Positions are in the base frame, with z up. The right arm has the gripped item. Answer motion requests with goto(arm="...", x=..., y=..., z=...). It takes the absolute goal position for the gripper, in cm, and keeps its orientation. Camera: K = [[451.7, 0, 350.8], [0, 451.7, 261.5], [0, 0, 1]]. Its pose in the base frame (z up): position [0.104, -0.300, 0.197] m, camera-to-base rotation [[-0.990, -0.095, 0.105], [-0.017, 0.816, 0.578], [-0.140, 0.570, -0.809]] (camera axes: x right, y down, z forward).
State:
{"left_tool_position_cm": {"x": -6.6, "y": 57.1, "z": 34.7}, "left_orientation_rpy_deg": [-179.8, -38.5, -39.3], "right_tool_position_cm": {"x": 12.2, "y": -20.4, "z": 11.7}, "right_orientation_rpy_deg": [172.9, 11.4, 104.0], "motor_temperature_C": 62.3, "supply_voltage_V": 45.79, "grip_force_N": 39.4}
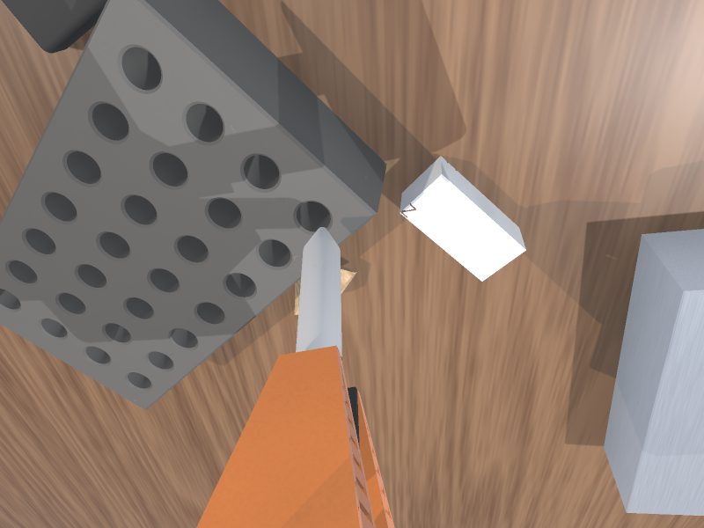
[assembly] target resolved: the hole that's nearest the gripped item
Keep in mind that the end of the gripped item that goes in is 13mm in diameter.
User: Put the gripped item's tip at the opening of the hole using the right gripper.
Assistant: goto(arm="right", x=12.8, y=-20.3, z=10.7)
